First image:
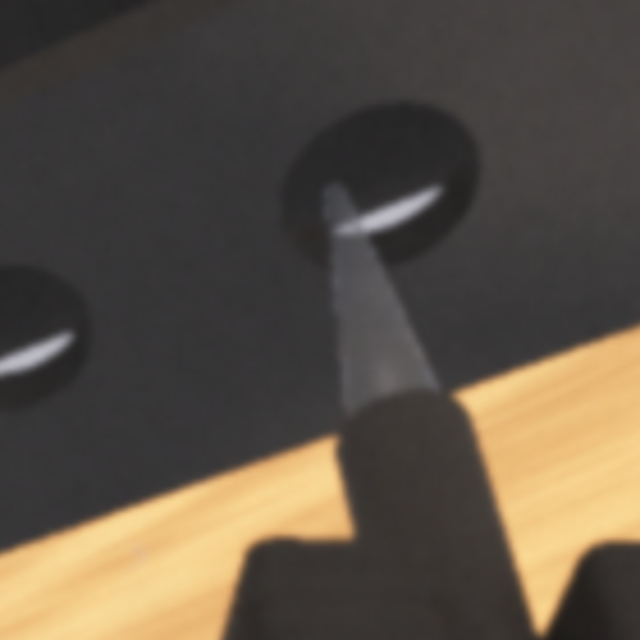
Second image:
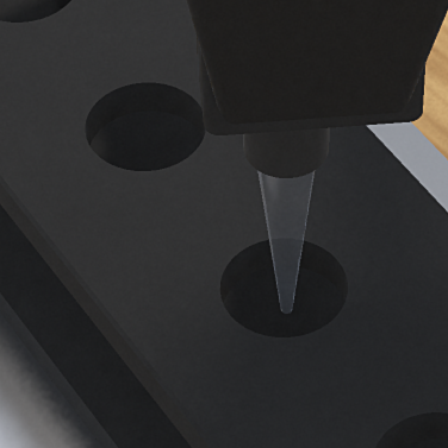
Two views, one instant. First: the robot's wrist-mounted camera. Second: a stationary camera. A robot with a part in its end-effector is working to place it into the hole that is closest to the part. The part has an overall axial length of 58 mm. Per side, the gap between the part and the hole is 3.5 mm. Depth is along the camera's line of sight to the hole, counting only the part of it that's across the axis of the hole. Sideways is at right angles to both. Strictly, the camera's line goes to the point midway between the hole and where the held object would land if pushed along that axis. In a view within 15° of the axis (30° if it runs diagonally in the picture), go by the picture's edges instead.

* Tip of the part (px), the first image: (334, 190)
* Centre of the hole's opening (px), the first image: (379, 190)
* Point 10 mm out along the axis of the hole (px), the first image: (409, 288)
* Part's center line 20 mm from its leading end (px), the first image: (391, 398)
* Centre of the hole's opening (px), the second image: (284, 287)
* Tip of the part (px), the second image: (286, 309)
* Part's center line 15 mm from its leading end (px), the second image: (286, 209)
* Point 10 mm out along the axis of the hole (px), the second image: (283, 221)
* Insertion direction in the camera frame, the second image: [-0.01, 0.66, 0.75]
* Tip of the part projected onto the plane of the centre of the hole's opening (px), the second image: (286, 310)
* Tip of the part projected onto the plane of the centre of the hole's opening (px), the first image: (334, 189)
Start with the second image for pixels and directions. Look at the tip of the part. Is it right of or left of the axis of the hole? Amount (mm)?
0.2 mm right
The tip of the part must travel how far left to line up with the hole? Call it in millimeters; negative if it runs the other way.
0.2
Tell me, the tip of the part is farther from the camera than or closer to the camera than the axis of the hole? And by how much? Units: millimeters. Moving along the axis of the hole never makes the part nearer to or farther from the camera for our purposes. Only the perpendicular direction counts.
2.9 mm closer
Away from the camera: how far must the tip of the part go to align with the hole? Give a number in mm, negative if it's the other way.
2.9
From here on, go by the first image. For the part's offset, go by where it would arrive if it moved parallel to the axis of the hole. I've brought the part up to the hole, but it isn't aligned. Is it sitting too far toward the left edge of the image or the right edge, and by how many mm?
The left edge, 2.6 mm
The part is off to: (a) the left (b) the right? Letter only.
a
